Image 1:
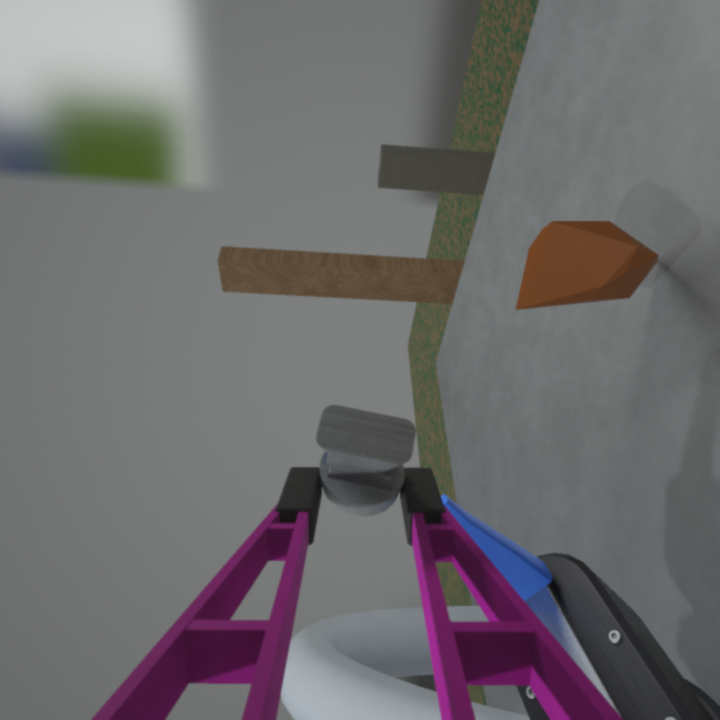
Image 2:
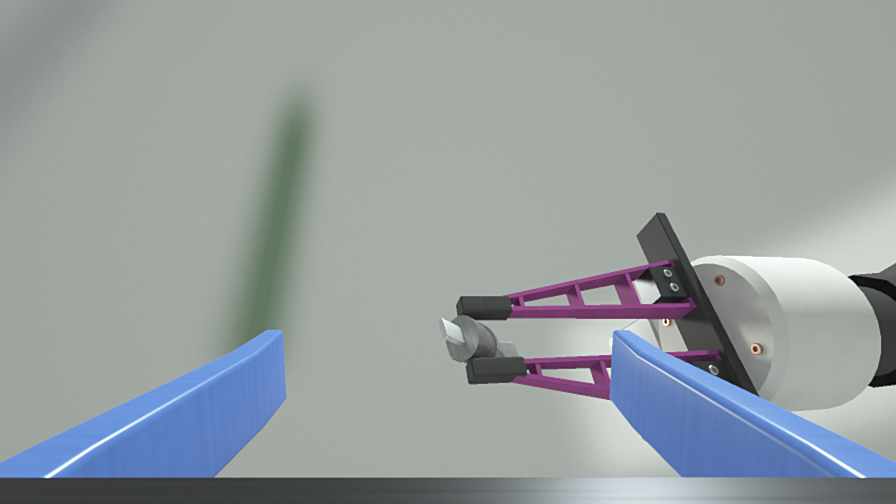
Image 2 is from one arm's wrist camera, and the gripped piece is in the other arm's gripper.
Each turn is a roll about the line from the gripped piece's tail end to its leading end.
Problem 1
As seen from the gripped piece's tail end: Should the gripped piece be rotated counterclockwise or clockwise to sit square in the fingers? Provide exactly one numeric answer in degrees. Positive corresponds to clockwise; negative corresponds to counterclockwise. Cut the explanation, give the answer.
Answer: -11
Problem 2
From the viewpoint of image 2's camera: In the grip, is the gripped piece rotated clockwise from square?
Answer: no
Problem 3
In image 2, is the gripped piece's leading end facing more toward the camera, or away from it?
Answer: toward
